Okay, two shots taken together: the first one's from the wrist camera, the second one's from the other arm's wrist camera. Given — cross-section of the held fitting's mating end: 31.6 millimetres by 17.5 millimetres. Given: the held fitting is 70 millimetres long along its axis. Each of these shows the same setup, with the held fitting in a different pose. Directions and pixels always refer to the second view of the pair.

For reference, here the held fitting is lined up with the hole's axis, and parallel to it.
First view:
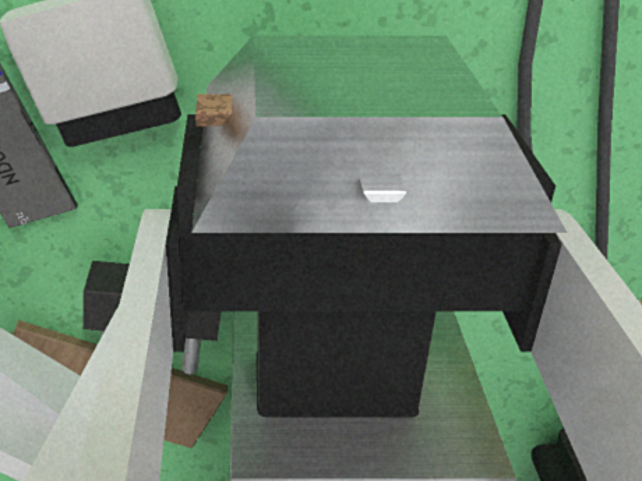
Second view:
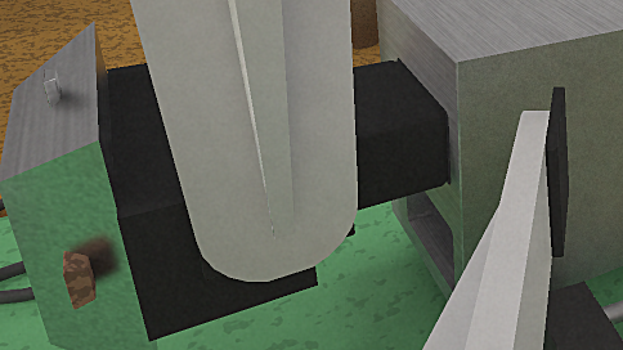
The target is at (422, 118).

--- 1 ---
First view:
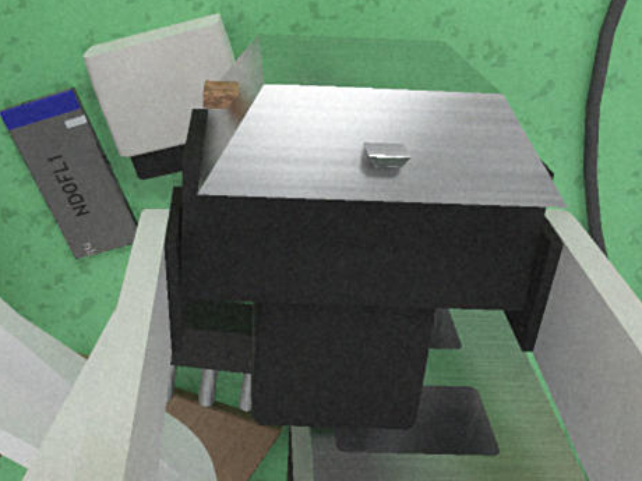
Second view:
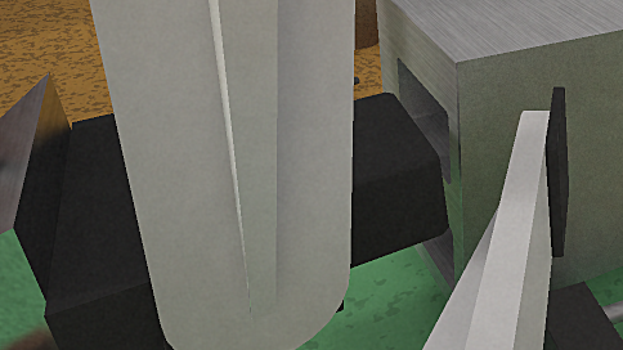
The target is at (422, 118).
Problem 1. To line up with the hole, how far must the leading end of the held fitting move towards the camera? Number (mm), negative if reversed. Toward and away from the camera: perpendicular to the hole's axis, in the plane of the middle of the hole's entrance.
-15.6
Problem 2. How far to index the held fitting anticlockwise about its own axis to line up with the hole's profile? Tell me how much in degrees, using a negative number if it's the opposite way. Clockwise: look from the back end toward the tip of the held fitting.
-1
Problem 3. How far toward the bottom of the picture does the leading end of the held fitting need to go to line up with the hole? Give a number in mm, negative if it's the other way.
-7.8
